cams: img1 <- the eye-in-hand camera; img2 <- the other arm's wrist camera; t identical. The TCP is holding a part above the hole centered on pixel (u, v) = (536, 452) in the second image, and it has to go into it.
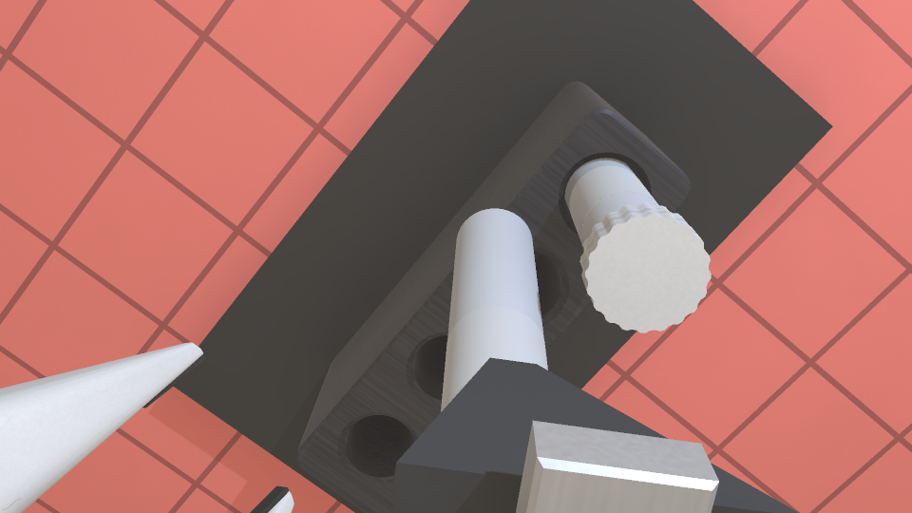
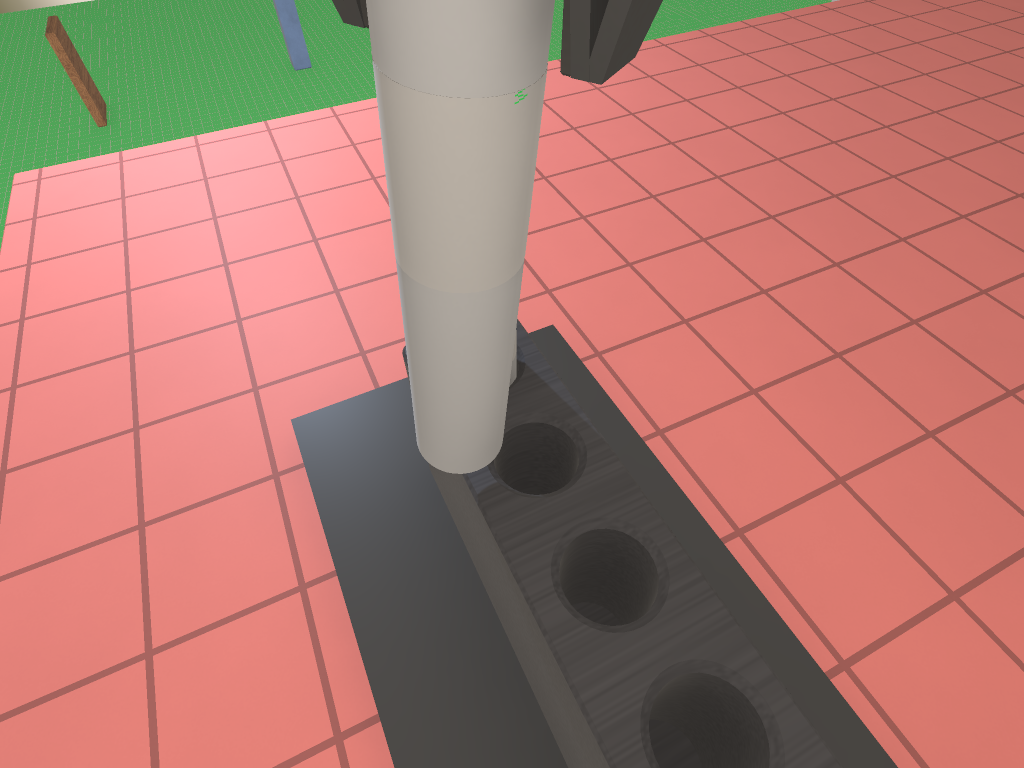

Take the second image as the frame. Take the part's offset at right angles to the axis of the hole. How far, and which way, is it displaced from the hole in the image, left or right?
18.3 mm left
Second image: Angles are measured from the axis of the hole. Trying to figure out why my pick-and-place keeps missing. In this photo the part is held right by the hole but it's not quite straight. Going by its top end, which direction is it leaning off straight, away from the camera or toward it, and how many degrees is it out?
Toward the camera, 3°
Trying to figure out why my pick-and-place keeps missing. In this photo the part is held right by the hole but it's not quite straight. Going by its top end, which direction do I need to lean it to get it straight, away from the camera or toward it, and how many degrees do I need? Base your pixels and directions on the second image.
Away from the camera, 3°
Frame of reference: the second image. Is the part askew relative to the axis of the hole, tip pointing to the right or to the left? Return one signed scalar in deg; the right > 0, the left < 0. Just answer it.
-5
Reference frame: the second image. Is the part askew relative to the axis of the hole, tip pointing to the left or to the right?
left
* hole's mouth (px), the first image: (524, 287)
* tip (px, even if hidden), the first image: (494, 242)
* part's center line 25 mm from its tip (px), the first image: (494, 283)
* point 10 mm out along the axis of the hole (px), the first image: (526, 300)
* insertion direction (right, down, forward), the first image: [0.03, -0.30, 0.95]
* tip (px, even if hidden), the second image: (460, 437)
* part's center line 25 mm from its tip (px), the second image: (460, 372)
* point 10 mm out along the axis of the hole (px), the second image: (537, 429)
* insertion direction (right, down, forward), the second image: [0.01, 0.64, 0.77]
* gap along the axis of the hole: 8.9 mm
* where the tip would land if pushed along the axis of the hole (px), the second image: (463, 457)
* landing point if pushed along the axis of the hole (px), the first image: (493, 233)
